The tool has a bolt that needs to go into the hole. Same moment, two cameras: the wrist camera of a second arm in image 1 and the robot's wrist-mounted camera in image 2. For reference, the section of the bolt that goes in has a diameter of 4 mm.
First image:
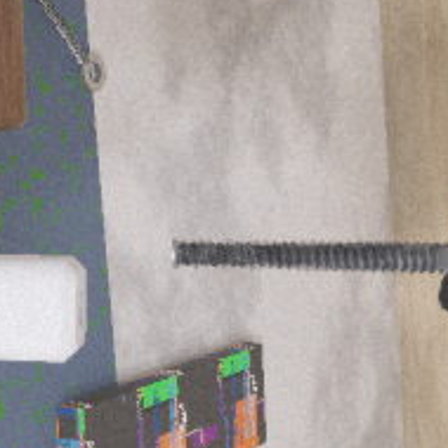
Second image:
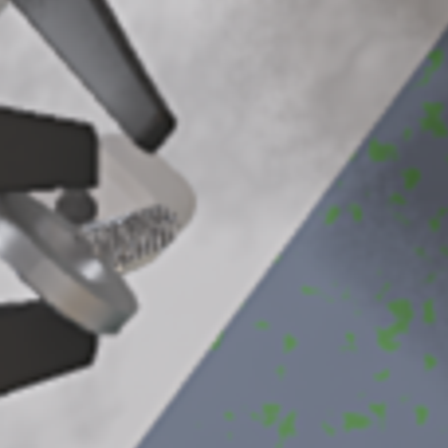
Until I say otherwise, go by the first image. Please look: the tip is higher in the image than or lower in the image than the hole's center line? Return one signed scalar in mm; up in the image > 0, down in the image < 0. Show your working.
Tip at (172, 253), hole at (80, 307)
Gap along the axis ≈ 10.4 mm
Pushed straight in, it lands at (88, 252)
Its miss has a component of 55.3 px up in the image
Scale that way ≈ 8.23 px/mm
Offset = 55.3 / 8.23 = 6.7 mm
=> 6.7

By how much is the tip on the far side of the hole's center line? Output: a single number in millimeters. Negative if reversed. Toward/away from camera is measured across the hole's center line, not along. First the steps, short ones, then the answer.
The first image: tip at (172, 253), hole at (80, 307)
The second image: tip at (159, 226), hole at (76, 210)
Let g be the gap along the axis, d the offset away from the first image's camera, and s the offset downward in the first image
s ≈ -6.7 mm
In the first image it looks 11.2 mm out along the axis: 0.99 g + 0.11 d = 11.2
In the second image it looks 3.2 mm across the axis (down is positive): 0.85 d + 0.52 s = 3.2
Solving: g = 10.4 mm, d = 7.9 mm
=> 7.9

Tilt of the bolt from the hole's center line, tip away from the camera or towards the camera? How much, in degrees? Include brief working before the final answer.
If it were straight, the bolt would be seen about 89° from end-on
It's seen about 89° from end-on
Its rear end leans 89 - 89 = 0°
=> 0°
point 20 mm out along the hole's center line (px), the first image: (254, 311)
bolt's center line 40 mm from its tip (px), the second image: (47, 264)
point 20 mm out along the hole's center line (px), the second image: (21, 222)
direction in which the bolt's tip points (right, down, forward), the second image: [0.16, 0.02, 0.99]
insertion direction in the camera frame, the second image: [0.16, 0.02, 0.99]
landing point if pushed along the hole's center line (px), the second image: (179, 219)
